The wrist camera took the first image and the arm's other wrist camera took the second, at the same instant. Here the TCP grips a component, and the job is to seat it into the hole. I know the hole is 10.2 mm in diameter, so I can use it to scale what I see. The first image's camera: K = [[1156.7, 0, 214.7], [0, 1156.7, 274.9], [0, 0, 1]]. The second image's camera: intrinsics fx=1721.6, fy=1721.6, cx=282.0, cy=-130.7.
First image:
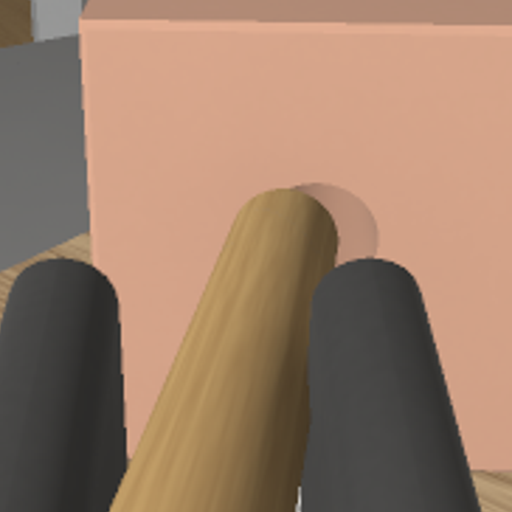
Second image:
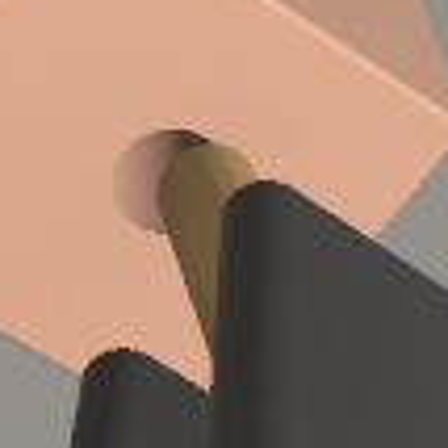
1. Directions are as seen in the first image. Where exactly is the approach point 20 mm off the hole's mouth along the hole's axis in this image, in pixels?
(322, 380)
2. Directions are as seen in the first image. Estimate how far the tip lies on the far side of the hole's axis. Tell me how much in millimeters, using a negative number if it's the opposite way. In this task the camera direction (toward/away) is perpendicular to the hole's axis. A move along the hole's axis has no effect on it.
-2
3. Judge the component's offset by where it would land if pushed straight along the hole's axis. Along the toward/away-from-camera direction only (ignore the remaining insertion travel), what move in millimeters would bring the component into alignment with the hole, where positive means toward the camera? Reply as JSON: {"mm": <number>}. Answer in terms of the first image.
{"mm": -2}
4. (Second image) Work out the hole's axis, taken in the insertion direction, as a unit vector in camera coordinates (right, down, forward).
[-0.08, -0.34, 0.94]
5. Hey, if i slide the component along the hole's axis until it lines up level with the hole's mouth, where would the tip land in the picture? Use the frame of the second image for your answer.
(205, 170)
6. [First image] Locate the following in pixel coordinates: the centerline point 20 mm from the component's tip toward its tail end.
(253, 348)
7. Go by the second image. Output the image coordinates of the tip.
(206, 189)
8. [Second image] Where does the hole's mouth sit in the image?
(172, 182)
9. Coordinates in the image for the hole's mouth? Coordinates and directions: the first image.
(314, 241)
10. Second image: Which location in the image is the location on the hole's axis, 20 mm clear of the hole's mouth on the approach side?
(177, 322)
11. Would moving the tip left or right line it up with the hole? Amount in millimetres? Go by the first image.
2 mm right
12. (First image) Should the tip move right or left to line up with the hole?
right
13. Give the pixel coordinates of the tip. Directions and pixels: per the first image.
(284, 240)
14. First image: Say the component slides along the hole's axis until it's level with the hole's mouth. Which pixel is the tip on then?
(284, 222)
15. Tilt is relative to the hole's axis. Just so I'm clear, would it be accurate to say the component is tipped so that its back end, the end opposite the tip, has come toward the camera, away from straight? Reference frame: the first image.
Yes
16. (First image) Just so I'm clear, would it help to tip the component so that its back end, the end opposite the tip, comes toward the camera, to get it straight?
No
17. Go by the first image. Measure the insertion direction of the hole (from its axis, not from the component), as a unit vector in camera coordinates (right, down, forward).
[0.05, -0.48, 0.88]
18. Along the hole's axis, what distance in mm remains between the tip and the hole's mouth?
3 mm
